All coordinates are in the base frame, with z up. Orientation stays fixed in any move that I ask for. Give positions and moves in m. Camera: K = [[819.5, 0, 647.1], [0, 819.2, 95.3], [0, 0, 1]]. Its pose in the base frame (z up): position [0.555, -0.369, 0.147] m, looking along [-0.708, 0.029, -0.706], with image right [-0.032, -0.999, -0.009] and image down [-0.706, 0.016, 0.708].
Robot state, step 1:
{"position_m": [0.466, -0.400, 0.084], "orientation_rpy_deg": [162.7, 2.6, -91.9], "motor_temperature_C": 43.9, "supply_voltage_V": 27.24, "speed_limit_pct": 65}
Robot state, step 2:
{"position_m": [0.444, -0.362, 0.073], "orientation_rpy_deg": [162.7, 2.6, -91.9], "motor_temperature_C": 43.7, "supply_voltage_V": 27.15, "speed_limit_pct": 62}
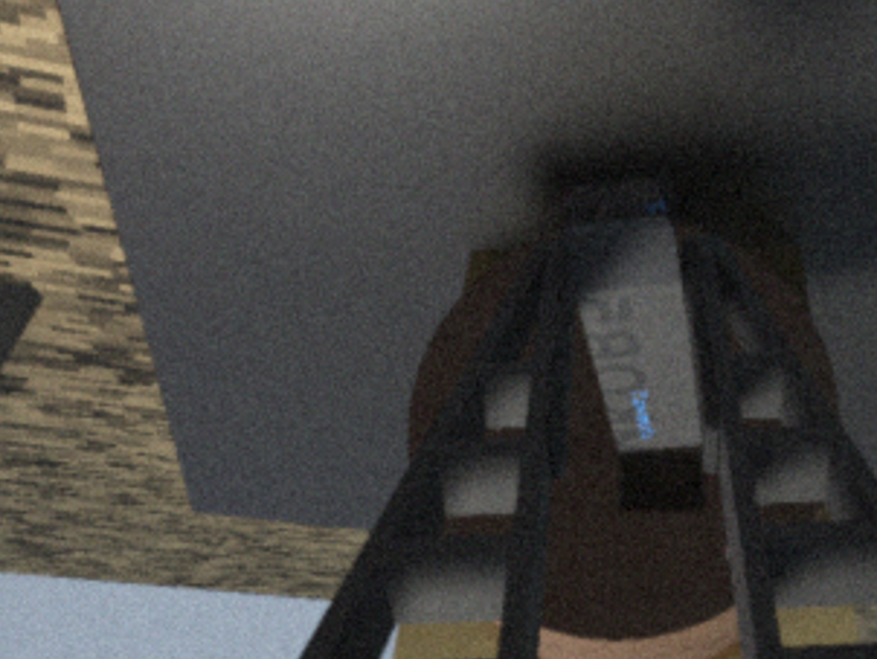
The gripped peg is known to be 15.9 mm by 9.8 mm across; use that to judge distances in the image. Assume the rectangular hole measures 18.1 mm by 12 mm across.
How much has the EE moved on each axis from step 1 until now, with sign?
[-0.022, 0.038, -0.011]

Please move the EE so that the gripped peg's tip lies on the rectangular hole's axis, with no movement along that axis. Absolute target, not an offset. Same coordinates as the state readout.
[0.444, -0.362, 0.072]
